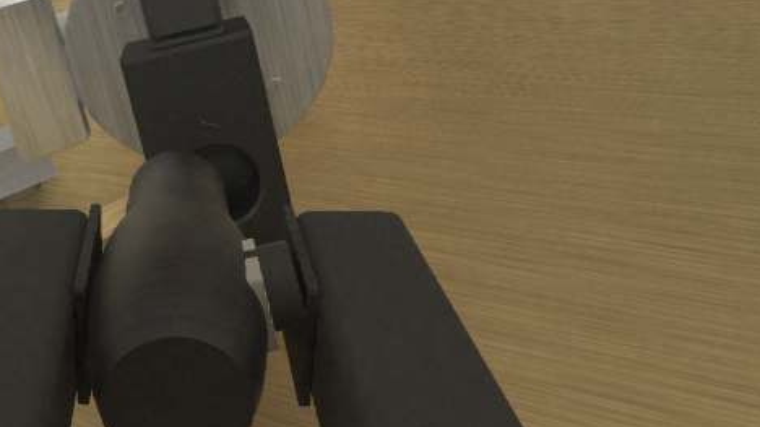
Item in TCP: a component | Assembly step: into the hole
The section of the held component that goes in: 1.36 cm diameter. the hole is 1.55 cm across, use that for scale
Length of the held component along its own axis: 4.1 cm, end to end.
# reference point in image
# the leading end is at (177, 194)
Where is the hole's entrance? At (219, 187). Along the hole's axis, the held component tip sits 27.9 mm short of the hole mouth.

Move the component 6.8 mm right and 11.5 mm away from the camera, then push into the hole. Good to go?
Yes. It's already straight, so go ahead.
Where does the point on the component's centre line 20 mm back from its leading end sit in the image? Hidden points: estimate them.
(177, 270)
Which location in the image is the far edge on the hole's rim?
(221, 226)
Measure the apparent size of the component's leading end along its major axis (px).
91
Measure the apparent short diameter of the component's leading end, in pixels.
85
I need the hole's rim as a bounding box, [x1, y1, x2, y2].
[177, 147, 260, 226]
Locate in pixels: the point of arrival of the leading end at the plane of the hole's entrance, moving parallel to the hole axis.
(177, 129)
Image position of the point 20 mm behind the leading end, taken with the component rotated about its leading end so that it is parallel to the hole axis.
(176, 270)
